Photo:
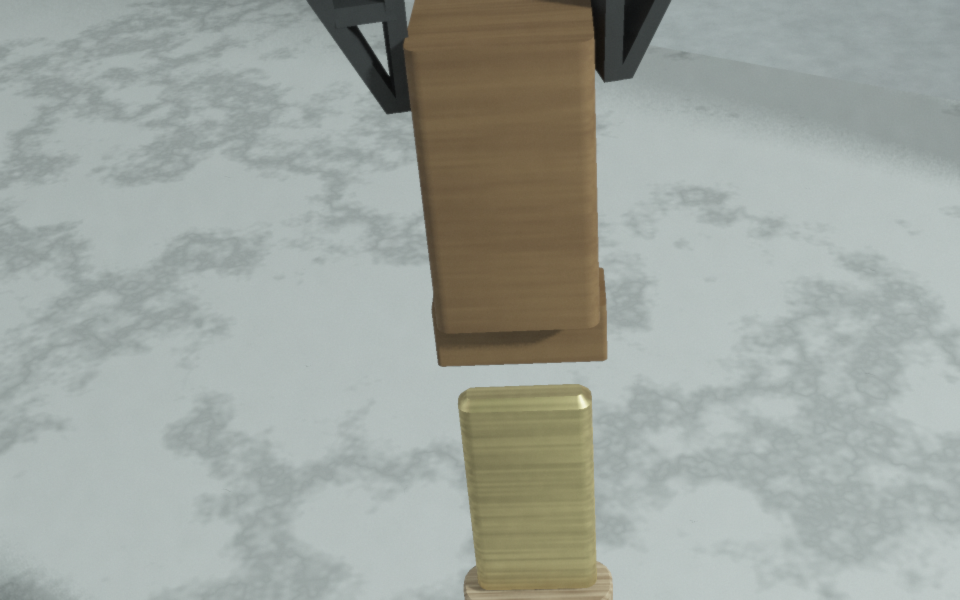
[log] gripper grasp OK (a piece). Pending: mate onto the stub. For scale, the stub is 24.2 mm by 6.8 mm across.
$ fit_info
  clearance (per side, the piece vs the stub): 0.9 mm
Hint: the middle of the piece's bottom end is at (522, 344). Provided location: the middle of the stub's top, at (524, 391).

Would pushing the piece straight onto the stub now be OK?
Yes. It's lined up and straight, so slide it straight on.
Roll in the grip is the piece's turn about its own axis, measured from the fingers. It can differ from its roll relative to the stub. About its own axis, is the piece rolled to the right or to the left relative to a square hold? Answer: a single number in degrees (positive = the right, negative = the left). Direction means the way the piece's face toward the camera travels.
-13
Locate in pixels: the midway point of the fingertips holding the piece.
(505, 85)
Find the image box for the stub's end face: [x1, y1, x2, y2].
[466, 384, 582, 399]
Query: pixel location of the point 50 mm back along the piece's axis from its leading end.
(504, 78)
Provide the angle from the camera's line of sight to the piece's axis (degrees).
53°
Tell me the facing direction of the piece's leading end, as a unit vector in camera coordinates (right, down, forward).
[0.07, 0.82, 0.57]
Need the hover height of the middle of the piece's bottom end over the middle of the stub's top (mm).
10.3 mm
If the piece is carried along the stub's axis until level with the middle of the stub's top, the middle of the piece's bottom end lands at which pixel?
(525, 390)
